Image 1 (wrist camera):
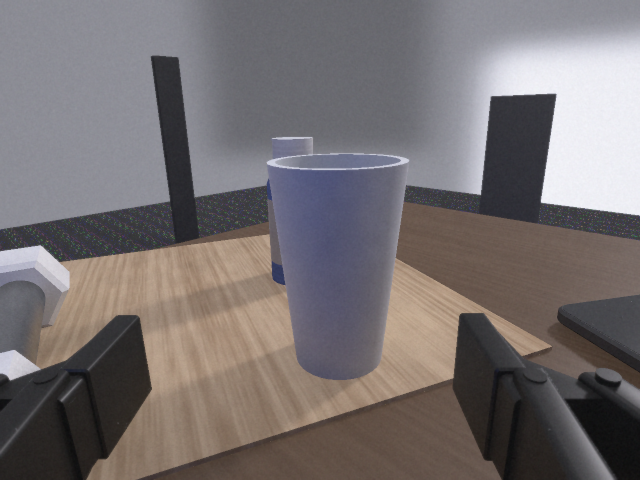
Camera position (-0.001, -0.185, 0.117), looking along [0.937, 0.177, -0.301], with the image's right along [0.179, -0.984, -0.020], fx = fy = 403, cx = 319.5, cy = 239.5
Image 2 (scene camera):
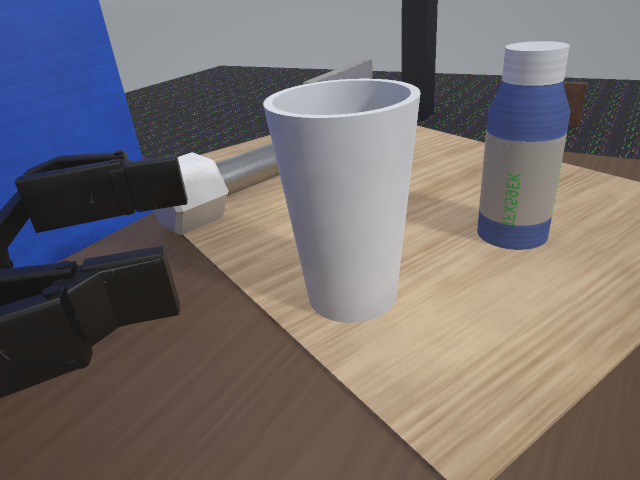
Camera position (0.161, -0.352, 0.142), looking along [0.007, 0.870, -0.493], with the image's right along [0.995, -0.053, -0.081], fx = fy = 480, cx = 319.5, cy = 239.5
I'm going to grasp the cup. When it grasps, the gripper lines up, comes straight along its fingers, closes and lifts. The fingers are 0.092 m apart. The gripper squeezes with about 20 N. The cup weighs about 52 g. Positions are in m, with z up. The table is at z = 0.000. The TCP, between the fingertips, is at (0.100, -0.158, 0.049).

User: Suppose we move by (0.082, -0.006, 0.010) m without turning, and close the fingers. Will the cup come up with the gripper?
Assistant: Yes

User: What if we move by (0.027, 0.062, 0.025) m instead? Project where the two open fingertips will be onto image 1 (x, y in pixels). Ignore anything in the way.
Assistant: (27, 239) and (274, 236)
